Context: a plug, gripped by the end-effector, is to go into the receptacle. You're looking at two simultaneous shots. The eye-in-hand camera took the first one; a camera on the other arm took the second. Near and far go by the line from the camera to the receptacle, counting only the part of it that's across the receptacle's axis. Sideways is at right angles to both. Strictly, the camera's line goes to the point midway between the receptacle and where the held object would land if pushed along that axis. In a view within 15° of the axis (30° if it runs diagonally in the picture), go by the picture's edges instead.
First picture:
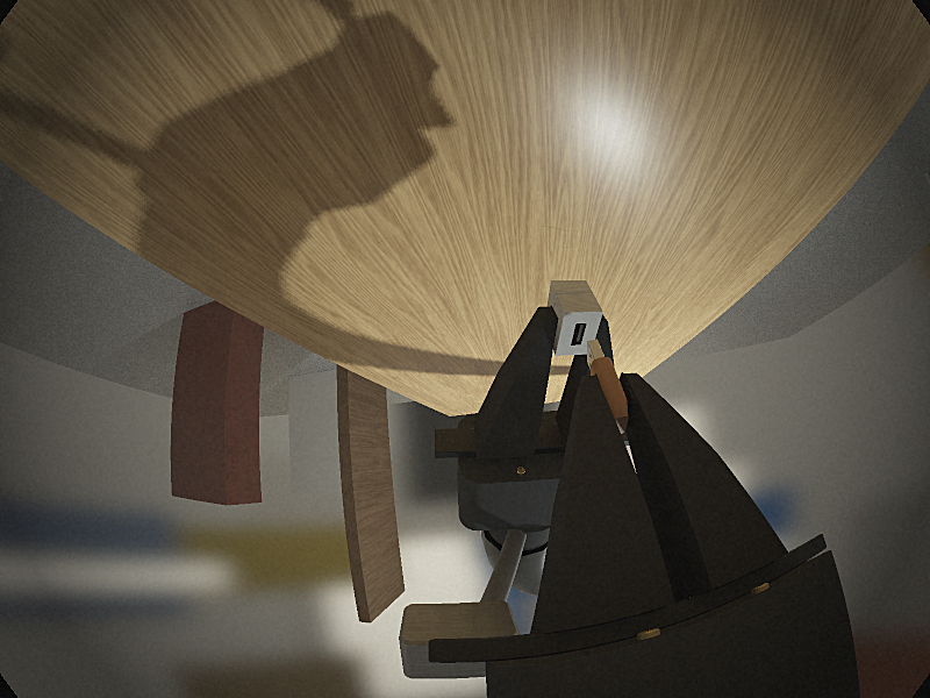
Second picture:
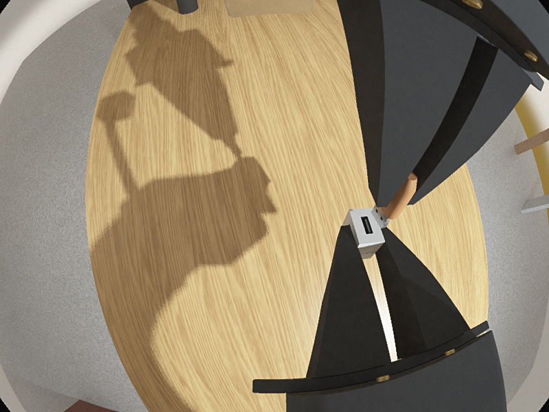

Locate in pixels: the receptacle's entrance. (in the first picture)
[578, 334]
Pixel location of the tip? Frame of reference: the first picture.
[591, 349]
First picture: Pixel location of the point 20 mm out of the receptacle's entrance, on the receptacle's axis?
[592, 368]
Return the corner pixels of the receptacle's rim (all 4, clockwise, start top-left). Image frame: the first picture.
[575, 323], [586, 323], [580, 344], [570, 345]
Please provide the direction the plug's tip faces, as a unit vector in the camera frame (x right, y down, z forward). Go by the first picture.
[-0.03, -0.70, 0.71]
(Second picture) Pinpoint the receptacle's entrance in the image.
[366, 224]
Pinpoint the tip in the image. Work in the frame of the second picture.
[378, 219]
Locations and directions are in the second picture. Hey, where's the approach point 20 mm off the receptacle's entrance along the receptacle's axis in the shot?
[379, 203]
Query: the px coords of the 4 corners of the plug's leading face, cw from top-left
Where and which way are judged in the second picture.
[370, 212], [376, 210], [386, 226], [380, 229]
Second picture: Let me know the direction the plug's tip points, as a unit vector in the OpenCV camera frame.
[0.03, 0.61, 0.79]
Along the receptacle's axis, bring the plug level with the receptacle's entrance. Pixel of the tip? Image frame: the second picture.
[373, 226]
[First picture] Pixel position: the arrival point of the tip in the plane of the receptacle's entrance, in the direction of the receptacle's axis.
[586, 337]
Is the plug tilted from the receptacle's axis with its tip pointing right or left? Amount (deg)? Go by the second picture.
0 degrees
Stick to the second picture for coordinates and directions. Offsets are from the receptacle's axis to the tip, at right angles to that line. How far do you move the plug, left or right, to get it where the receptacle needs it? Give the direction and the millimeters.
4.2 mm left
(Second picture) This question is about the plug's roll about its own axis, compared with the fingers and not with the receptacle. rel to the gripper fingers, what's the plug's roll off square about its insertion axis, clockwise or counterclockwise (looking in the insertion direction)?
counterclockwise
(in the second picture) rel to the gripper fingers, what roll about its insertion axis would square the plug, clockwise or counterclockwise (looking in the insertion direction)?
clockwise
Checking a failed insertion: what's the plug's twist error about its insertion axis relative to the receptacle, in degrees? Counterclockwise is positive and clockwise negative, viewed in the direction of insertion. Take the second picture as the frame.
12°
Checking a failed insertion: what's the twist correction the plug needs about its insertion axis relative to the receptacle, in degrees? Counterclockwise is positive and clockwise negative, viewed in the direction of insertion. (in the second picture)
-12°
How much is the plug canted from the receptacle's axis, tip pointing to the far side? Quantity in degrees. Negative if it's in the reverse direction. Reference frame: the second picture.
1
